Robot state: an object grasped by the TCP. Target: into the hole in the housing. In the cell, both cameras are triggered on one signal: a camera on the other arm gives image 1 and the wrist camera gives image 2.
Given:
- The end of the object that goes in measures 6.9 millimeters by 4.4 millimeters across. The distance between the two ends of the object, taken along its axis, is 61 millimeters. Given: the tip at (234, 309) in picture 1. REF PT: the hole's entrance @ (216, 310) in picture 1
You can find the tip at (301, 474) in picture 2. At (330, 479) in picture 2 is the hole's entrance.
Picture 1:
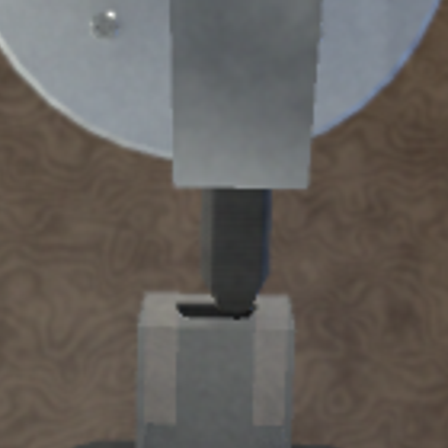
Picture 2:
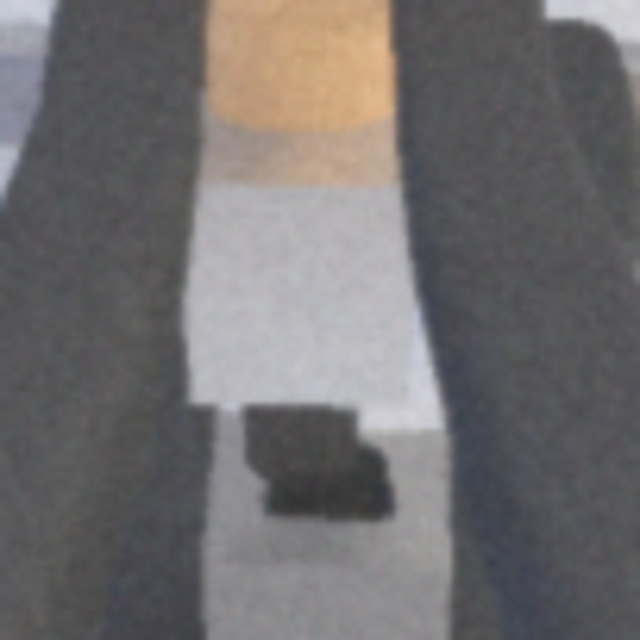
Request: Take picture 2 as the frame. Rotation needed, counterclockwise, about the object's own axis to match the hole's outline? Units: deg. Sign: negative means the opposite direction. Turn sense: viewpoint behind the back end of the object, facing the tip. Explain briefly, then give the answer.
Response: Across its tip, its midline runs from (276, 474) to (327, 475)
Matched to the hole, that would run from (276, 473) to (327, 475)
So it's rolled about 2° counterclockwise
Answer: -2
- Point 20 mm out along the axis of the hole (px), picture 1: (221, 105)
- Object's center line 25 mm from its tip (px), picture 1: (241, 50)
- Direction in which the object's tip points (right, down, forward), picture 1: [-0.02, 0.98, 0.20]
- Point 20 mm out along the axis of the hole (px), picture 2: (331, 246)
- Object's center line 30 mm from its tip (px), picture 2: (300, 113)
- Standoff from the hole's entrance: 0.2 mm
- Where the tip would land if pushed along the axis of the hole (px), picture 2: (301, 476)
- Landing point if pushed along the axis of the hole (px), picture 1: (234, 311)
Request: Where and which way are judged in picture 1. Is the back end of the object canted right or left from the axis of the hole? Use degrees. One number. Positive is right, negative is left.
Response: 0
